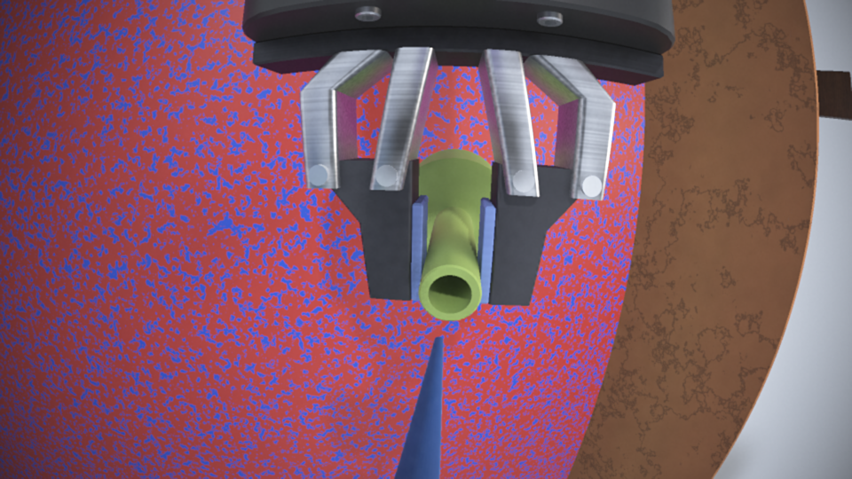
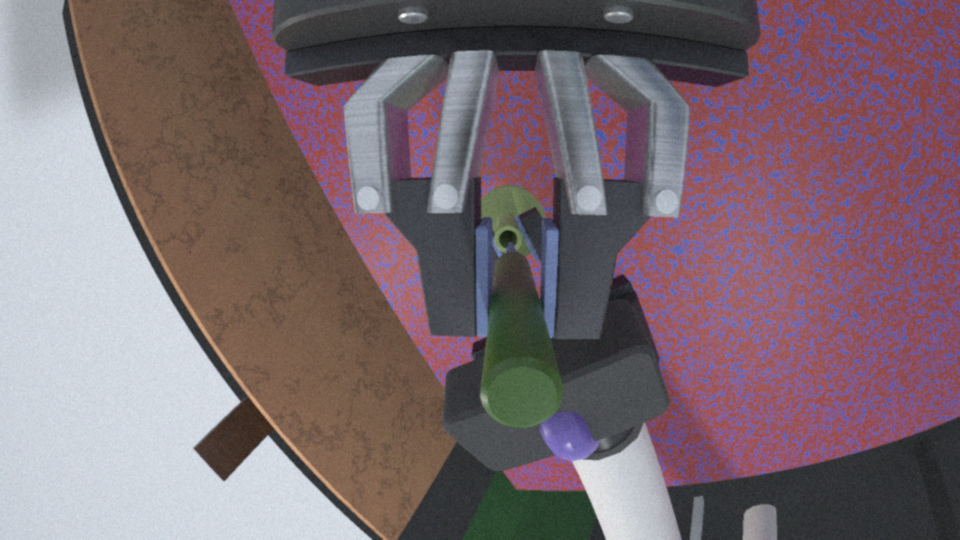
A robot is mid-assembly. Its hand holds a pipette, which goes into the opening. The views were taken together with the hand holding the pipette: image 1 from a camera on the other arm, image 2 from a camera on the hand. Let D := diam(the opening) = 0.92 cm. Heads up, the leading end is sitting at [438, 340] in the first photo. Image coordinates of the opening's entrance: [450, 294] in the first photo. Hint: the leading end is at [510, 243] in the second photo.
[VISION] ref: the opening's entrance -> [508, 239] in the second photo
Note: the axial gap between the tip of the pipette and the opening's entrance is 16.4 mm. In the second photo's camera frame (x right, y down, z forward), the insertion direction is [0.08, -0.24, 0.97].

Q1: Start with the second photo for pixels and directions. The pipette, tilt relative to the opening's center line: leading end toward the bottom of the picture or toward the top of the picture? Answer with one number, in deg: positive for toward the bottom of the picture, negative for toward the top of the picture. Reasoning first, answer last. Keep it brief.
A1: Leading end at [510, 243]
50 mm back along its center line: [512, 267]
If it were straight, that would be at [509, 271]
The difference has a component of 4.1 px toward the top of the picture
At about 3.04 px/mm, that's 4.1 / 3.04 = 1.3 mm
Its rear end leans asin(1.3 / 50) = 1° that way, so its leading end points toward the bottom of the picture
So: 1
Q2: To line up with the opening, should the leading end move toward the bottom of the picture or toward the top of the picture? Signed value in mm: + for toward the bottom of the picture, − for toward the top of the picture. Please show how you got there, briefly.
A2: Leading end at [510, 243], opening at [508, 239]
Gap along the axis ≈ 16.4 mm
Pushed straight in, it lands at [510, 237]
Its miss has a component of 2.0 px toward the top of the picture
Scale that way ≈ 2.05 px/mm
Offset = 2.0 / 2.05 = 1.0 mm
So: 1.0
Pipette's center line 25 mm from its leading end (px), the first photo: [420, 461]
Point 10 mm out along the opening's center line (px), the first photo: [448, 319]
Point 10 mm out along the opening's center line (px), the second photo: [507, 243]
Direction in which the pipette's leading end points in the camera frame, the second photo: [0.06, -0.22, 0.97]
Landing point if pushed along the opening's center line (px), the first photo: [442, 295]
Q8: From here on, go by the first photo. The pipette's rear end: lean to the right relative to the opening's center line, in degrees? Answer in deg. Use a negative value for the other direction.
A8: -2
